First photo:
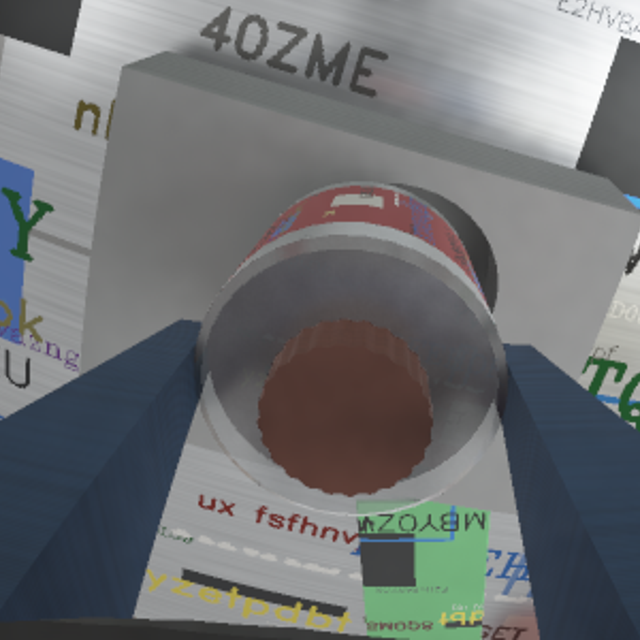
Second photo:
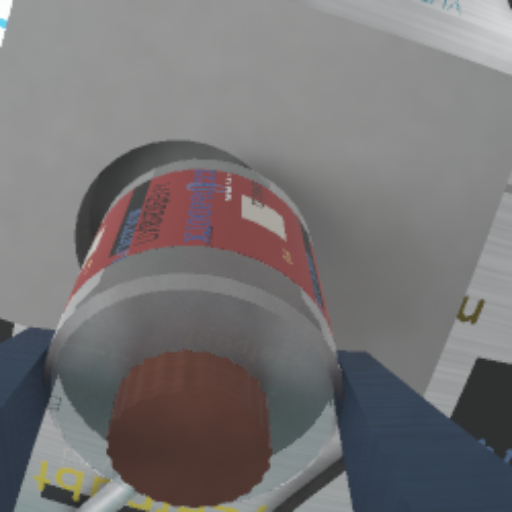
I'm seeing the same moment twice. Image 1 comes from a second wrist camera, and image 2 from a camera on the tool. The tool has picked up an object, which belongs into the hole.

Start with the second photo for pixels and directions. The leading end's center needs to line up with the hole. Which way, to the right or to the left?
Left

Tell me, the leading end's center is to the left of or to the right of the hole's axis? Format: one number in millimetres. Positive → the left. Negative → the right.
-7.4

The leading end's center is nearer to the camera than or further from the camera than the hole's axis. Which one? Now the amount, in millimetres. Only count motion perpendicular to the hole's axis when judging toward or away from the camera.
Further, 0.5 mm

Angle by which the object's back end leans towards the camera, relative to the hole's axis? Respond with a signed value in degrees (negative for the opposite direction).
-8

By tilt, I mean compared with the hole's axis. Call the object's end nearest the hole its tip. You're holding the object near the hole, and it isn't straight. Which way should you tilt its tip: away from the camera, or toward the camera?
away

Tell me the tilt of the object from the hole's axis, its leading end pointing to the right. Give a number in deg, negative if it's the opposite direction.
-1
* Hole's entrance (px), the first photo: (389, 287)
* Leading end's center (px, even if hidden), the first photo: (362, 288)
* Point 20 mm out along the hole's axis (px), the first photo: (389, 321)
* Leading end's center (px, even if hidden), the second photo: (204, 258)
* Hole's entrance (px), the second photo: (179, 246)
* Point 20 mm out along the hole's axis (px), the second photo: (173, 272)
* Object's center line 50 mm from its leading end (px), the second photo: (194, 370)
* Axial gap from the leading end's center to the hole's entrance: 4.7 mm
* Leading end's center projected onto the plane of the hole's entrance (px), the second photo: (205, 252)
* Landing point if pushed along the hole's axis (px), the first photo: (363, 281)
